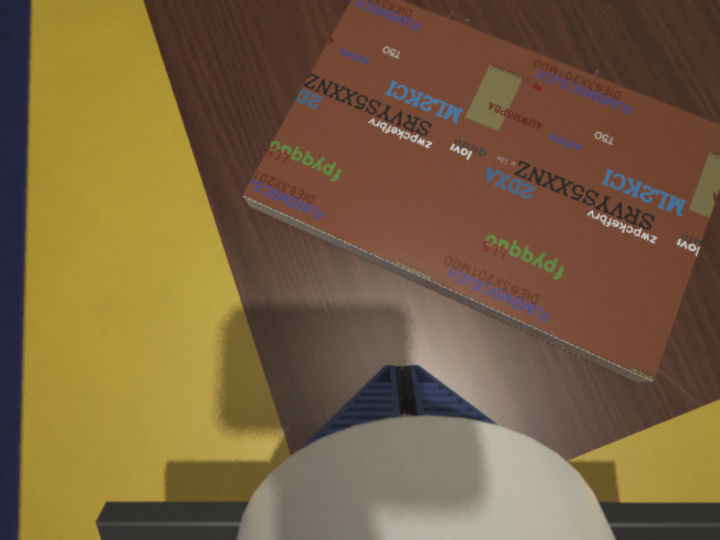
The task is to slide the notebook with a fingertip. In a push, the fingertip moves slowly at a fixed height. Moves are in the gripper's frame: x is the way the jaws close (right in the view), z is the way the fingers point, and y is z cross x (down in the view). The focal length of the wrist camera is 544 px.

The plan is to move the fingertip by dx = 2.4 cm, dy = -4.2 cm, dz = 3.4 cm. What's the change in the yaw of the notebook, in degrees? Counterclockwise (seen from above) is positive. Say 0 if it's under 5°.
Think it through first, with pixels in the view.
The push goes from (401, 372) to (472, 203).
In the view, it goes mostly up.
The center of mass is at (488, 170).
The push's line passes through the center of mass.
Pushing up, through the center of mass, slides it with almost no turn.
Answer: 0
